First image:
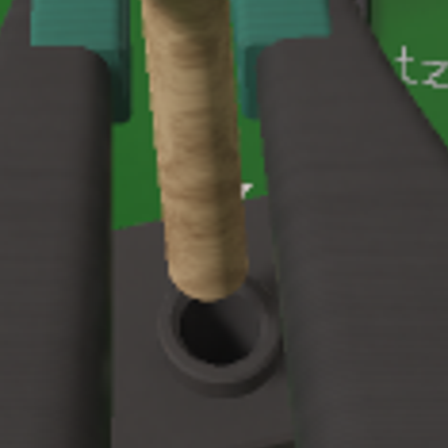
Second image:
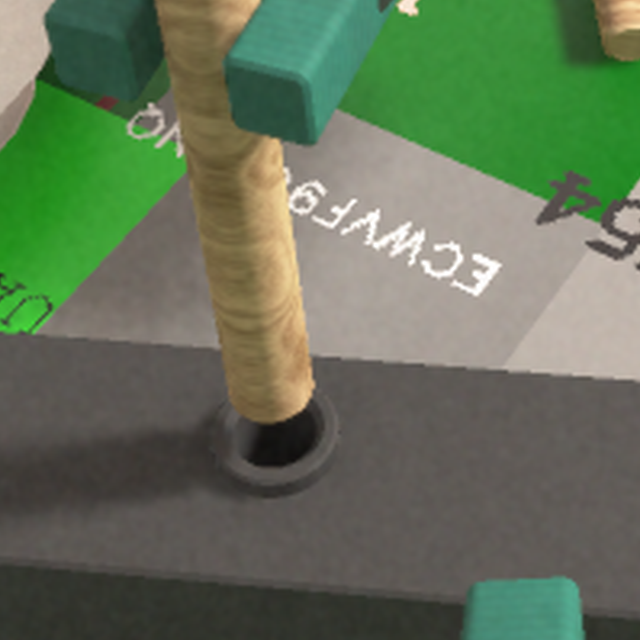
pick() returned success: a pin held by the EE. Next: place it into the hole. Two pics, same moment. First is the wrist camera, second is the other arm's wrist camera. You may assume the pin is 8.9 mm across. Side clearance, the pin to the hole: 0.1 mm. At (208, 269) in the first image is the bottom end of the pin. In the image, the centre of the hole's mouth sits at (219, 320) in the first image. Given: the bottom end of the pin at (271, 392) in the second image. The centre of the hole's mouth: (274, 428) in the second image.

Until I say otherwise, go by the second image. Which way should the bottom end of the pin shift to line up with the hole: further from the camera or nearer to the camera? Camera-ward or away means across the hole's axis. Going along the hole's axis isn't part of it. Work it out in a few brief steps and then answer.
The second image: tip at (271, 392), hole at (274, 428)
The first image: tip at (208, 269), hole at (219, 320)
Let g be the gap along the axis, d the offset away from the second image's camera, and s the offset to the right in the second image
s ≈ 0.4 mm
In the second image it looks 3.7 mm out along the axis: 0.58 g + 0.81 d = 3.7
In the first image it looks 4.9 mm out along the axis: 0.61 g - 0.67 d - 0.42 s = 4.9
Solving: g = 7.5 mm, d = -0.8 mm
Final answer: further

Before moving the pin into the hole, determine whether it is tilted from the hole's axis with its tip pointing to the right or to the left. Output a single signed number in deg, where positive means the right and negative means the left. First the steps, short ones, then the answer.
Tip at (271, 392)
50 mm back along its center line: (218, 60)
If it were straight, that would be at (211, 60)
The difference has a component of 6.2 px to the right
At about 11.4 px/mm, that's 6.2 / 11.4 = 0.5 mm
Its back end leans asin(0.5 / 50) = 1° that way, so its tip points to the left
Final answer: -1

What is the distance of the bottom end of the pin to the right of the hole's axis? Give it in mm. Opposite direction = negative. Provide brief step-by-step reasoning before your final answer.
Tip at (271, 392), hole at (274, 428)
Gap along the axis ≈ 7.5 mm
Pushed straight in, it lands at (279, 433)
Its miss has a component of 4.1 px to the right
Scale that way ≈ 9.31 px/mm
Offset = 4.1 / 9.31 = 0.4 mm
Final answer: 0.4
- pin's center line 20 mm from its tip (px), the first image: (196, 134)
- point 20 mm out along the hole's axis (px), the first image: (210, 189)
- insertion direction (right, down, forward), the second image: [0.02, 0.70, 0.71]
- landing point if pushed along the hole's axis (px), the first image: (212, 317)

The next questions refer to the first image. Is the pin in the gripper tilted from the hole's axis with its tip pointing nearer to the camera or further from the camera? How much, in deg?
0 degrees
